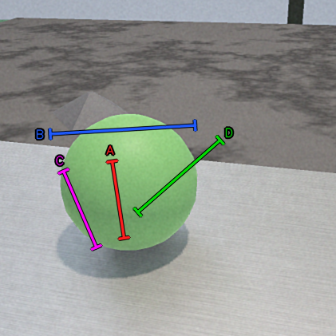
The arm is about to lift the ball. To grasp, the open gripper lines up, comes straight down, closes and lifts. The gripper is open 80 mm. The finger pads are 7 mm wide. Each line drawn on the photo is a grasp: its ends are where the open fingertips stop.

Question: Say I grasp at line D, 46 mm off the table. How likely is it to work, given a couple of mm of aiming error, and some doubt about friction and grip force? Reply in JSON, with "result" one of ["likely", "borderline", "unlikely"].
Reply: {"result": "unlikely"}
